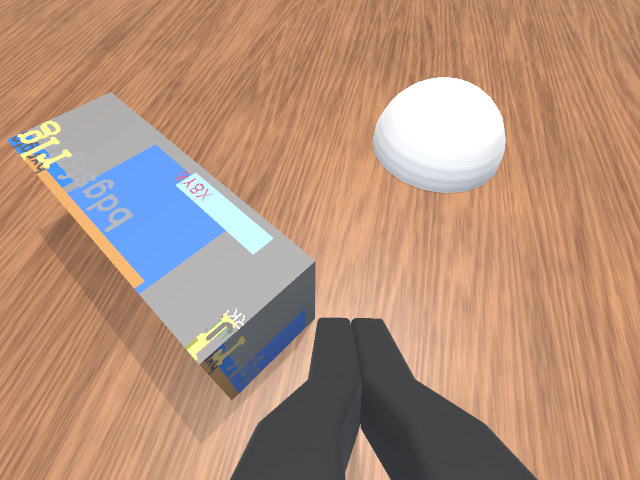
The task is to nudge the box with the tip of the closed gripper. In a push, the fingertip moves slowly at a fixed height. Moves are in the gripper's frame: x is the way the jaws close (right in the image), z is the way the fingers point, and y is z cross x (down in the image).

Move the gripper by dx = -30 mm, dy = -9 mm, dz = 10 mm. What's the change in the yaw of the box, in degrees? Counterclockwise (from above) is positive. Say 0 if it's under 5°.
0
